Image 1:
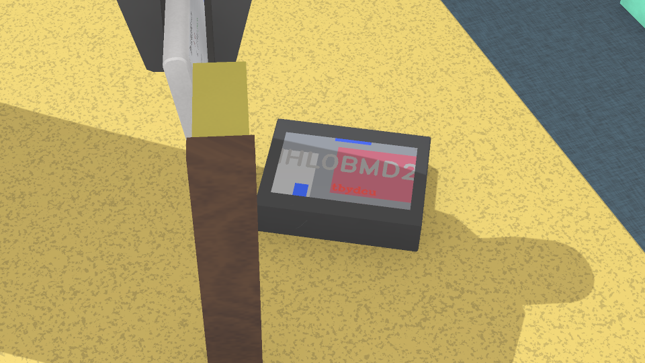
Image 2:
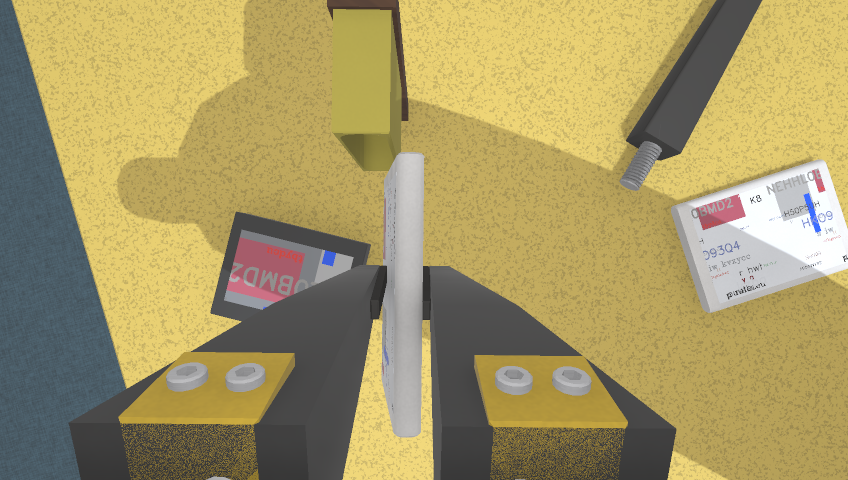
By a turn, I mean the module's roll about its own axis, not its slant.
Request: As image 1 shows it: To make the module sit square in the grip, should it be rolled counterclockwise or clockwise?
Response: Clockwise
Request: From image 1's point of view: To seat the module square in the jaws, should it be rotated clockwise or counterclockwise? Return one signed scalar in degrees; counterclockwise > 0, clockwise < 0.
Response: -9
